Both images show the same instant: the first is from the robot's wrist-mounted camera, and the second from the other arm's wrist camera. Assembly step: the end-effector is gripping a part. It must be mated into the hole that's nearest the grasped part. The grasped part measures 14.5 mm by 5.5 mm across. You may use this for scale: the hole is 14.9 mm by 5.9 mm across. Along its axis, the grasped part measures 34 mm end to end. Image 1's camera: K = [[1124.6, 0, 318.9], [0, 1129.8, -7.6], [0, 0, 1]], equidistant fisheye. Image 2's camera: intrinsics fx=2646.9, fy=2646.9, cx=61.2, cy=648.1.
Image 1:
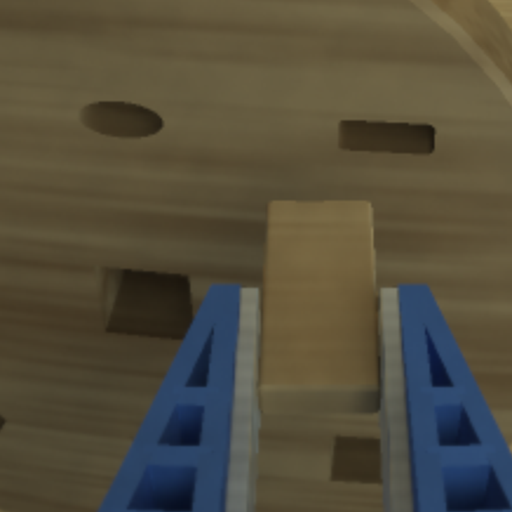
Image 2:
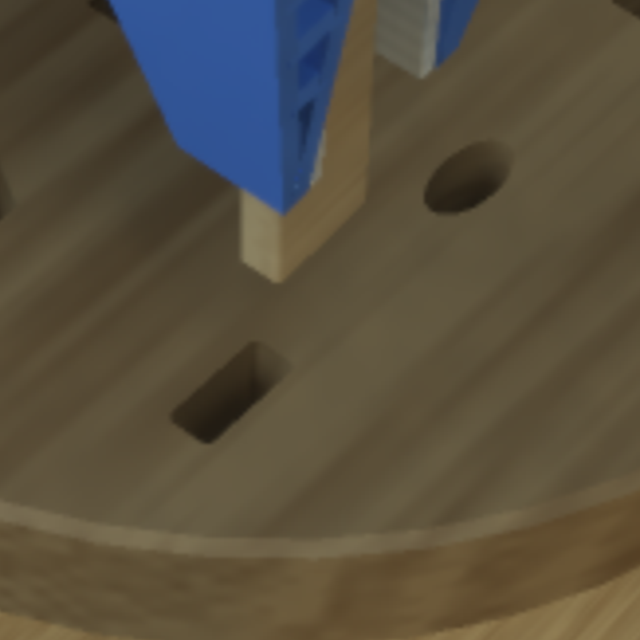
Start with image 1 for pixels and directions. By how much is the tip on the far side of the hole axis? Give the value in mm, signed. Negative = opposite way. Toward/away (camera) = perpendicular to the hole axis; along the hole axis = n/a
0
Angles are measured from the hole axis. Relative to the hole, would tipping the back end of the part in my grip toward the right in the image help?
No
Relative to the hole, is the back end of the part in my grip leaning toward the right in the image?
Yes
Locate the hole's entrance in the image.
(386, 137)
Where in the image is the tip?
(319, 213)
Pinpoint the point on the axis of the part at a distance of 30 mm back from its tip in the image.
(319, 379)
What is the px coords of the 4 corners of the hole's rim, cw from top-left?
(337, 119), (435, 124), (433, 155), (337, 149)
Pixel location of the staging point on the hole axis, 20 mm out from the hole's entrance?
(378, 224)
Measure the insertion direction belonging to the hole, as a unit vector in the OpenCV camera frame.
[0.10, -0.51, 0.86]
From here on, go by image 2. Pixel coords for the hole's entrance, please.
(232, 391)
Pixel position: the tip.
(303, 229)
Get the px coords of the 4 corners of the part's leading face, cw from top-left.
(243, 260), (328, 177), (363, 199), (278, 283)
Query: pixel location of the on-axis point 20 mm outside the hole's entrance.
(244, 267)
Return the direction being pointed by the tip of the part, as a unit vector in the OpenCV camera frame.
[0.06, 0.48, 0.87]
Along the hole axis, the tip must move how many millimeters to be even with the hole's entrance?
20 mm
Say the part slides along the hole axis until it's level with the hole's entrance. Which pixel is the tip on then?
(288, 351)
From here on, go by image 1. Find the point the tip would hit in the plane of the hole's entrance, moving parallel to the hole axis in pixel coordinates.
(331, 129)
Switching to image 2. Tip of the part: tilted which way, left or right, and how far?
3.6° to the right
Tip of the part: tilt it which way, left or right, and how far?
3.6° to the left
